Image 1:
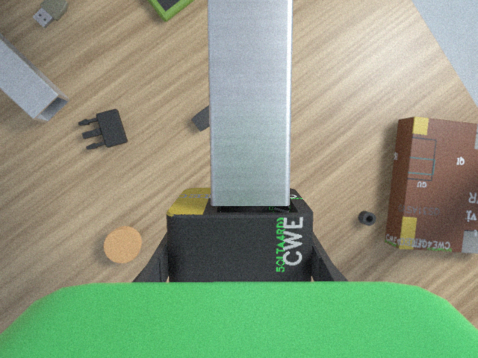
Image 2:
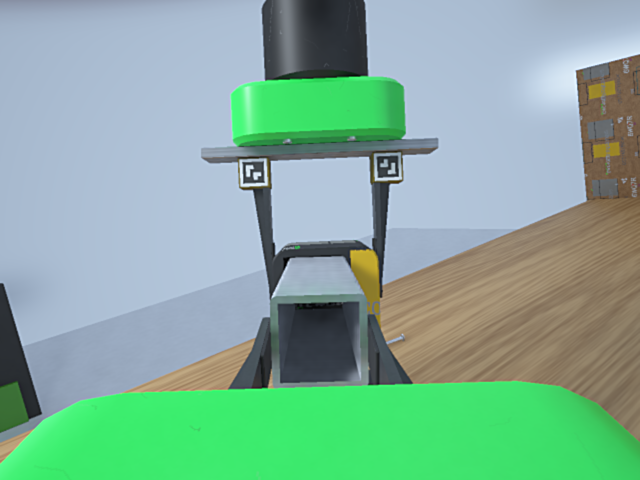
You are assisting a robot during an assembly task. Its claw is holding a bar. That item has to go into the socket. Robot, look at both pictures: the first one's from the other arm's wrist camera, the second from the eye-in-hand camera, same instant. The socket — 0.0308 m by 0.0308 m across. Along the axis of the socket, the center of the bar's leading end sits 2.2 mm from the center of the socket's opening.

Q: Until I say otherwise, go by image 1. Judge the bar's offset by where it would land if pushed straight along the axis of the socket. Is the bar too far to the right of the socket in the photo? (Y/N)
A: N
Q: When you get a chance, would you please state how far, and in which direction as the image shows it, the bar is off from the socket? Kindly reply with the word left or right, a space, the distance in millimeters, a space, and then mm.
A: left 2.5 mm
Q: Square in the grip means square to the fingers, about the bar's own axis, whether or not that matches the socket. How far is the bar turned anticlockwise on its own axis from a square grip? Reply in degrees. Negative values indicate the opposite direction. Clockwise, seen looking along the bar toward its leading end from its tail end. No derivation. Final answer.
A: 0
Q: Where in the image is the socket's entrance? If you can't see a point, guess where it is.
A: (255, 202)
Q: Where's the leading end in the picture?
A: (249, 197)
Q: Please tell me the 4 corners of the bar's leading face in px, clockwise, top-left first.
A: (216, 191), (282, 191), (290, 205), (210, 205)
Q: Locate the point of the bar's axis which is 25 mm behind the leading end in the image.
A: (249, 137)
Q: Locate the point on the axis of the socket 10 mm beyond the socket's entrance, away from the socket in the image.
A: (255, 179)
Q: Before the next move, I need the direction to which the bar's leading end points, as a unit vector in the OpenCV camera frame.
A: [0.01, 0.99, 0.15]
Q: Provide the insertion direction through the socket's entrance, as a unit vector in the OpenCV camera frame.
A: [0.00, 0.99, 0.17]
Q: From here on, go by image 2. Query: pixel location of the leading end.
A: (318, 285)
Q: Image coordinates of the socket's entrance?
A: (313, 284)
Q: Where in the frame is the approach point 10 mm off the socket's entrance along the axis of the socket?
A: (313, 288)
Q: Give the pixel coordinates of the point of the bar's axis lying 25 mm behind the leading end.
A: (318, 294)
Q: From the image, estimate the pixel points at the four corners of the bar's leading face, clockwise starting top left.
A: (288, 257), (346, 256), (347, 312), (290, 314)
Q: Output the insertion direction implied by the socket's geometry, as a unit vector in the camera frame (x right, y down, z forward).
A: [-0.01, -0.06, 1.00]
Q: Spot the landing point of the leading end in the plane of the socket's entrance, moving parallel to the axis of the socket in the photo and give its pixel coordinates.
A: (318, 284)
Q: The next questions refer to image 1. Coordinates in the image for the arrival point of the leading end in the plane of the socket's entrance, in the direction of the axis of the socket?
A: (249, 202)
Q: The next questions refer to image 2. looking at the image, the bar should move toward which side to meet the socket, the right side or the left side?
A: the left side
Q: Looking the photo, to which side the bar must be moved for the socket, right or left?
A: Left
